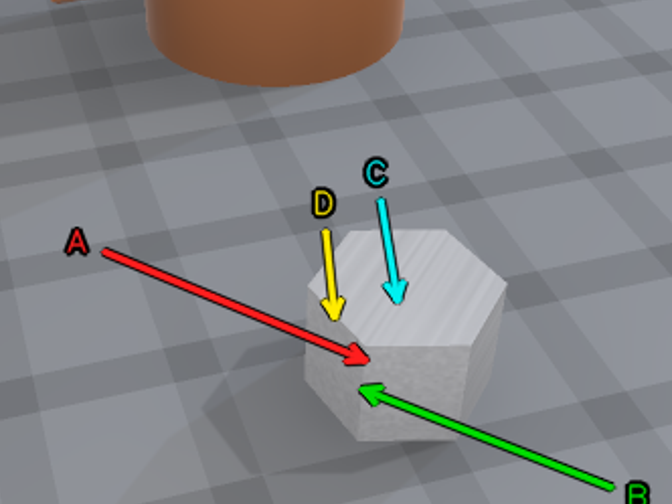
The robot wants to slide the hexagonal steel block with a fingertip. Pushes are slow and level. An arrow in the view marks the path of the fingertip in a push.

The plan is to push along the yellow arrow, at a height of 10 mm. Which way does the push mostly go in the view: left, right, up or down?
down

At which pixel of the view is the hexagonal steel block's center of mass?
(402, 333)

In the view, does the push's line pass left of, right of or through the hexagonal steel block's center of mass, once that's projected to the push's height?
Left of it

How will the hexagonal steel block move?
It slides, and turns counterclockwise by about 30° (seen from above).
